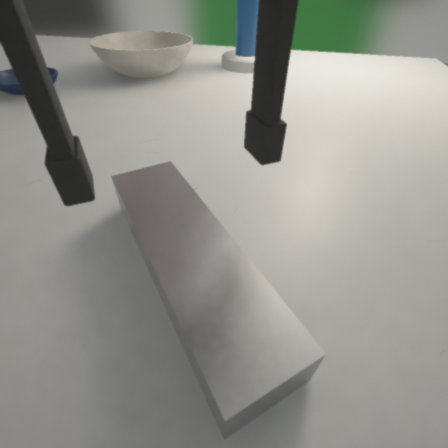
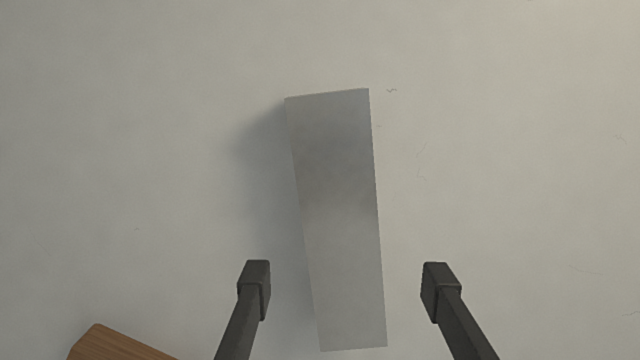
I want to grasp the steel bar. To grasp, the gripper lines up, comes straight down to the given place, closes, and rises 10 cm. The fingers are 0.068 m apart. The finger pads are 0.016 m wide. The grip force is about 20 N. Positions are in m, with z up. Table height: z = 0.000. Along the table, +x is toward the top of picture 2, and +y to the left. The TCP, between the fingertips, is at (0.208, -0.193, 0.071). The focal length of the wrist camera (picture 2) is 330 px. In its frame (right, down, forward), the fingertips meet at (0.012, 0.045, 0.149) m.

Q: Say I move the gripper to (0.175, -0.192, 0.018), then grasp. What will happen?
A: It swings in the fingers, since they grip too far from its center of mass.
